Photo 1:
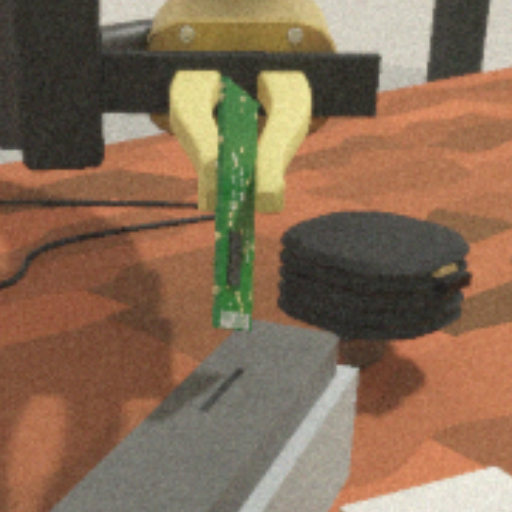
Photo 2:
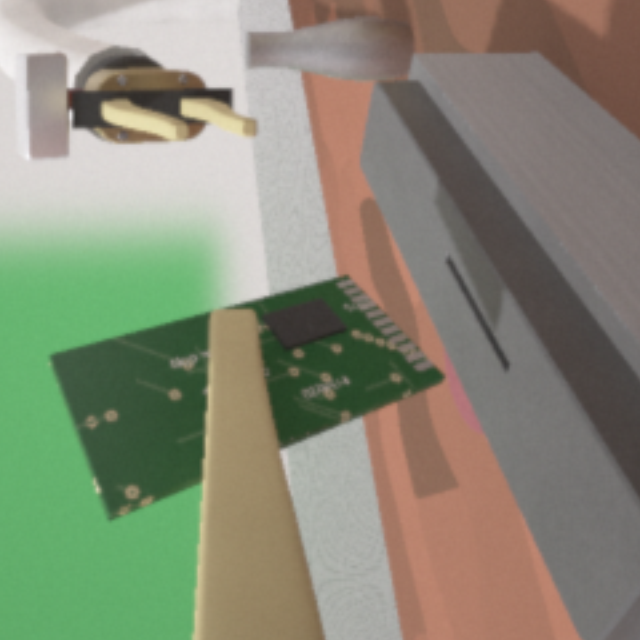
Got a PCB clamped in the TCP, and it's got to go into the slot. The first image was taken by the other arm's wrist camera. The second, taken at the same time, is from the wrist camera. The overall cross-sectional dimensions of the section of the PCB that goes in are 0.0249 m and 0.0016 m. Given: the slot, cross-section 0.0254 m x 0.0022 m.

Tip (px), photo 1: (232,329)
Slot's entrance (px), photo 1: (222,388)
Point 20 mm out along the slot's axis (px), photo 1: (224,311)
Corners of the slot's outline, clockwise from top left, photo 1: (237,367), (245,368), (206,411), (197,410)
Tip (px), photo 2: (392,323)
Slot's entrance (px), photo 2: (473,307)
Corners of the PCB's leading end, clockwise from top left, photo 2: (348,274), (446,375), (443,382), (346,280)
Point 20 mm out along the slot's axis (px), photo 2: (363,312)
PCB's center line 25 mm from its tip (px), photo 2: (273,363)
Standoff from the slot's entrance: 15.0 mm
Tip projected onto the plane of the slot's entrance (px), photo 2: (475,320)
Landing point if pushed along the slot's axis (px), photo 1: (230,387)
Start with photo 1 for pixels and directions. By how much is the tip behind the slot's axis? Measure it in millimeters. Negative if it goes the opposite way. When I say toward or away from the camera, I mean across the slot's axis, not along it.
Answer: +0.8
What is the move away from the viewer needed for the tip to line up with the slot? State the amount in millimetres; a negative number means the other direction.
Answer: -0.8
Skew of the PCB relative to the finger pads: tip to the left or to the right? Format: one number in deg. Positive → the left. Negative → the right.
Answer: -0.1
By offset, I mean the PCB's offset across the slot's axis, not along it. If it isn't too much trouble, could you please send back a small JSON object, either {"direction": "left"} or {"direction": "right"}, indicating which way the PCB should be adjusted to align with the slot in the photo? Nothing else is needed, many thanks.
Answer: {"direction": "left"}
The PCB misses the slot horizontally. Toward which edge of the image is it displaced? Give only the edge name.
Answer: right
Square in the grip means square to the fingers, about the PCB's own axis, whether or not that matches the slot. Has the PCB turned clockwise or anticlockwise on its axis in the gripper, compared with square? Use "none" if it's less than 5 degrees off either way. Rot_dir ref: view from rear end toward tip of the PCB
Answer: Clockwise
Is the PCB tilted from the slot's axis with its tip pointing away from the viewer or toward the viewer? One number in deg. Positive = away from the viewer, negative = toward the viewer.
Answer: -24.9
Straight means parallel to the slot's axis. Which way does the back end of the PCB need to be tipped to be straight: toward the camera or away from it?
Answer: The back end needs to be tipped toward the camera.
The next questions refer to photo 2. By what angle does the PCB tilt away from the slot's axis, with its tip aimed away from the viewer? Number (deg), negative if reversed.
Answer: +22.3
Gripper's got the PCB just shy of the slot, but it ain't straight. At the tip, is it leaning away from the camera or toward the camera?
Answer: Away
